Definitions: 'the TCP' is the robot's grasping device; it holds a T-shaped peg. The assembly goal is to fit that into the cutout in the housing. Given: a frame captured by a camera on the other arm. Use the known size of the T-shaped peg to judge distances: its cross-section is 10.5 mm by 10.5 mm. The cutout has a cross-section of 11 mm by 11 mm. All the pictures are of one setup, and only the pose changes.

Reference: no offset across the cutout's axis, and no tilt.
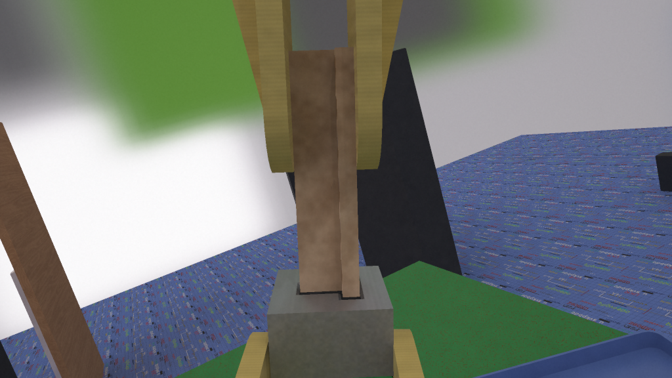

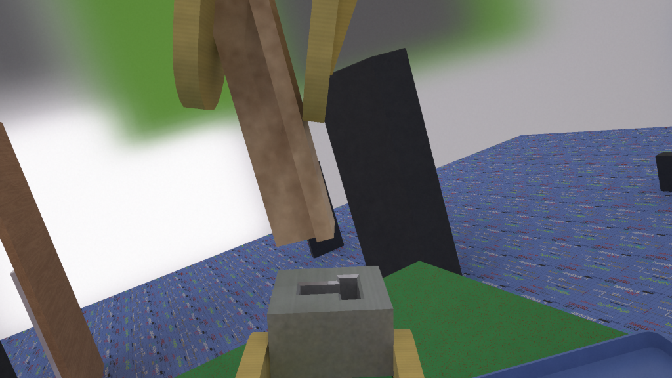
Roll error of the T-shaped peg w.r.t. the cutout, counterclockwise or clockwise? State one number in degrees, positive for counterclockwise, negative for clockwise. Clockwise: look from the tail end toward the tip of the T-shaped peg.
-2
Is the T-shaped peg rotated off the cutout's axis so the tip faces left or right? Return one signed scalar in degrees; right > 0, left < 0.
+13
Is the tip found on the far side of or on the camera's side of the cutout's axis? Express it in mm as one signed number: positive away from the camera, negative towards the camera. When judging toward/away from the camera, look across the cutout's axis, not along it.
-0.1
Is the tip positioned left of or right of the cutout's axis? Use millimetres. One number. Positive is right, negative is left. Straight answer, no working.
-3.8
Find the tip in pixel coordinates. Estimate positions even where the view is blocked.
(306, 236)
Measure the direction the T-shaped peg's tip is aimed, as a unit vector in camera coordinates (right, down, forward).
[0.25, 0.95, 0.19]
